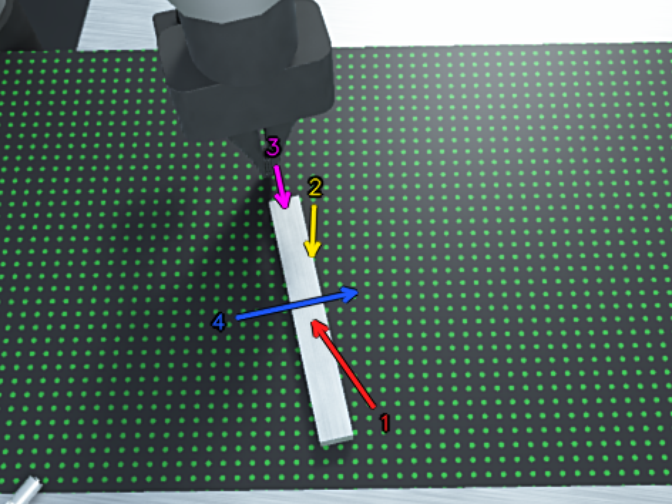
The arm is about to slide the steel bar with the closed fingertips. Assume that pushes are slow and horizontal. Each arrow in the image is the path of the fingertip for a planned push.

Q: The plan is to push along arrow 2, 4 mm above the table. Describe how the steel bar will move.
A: It slides along with almost no turn.
